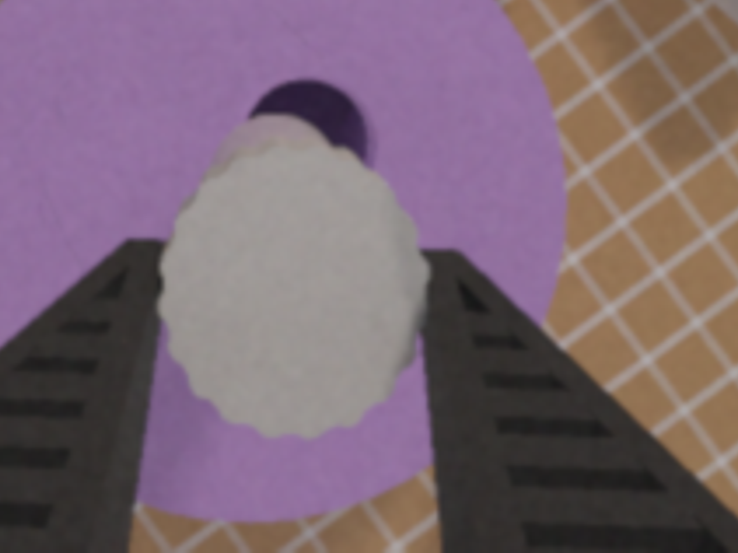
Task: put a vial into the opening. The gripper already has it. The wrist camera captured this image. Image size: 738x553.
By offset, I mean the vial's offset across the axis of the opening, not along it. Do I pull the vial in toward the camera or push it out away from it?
Push it out away from the camera, 2 mm.
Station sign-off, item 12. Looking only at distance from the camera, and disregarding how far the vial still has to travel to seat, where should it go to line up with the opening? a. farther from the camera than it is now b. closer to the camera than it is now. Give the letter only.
a
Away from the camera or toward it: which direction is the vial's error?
Toward the camera.
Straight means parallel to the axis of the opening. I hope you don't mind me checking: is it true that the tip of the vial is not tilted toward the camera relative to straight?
Yes
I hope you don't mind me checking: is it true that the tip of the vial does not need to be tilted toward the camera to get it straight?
No
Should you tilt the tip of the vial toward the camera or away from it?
toward
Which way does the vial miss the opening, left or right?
left
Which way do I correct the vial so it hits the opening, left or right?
right
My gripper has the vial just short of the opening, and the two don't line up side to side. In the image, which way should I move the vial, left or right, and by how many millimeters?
Right, 4 mm
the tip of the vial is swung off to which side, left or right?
left
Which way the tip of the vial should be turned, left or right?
It should be turned to the right.
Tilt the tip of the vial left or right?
Right
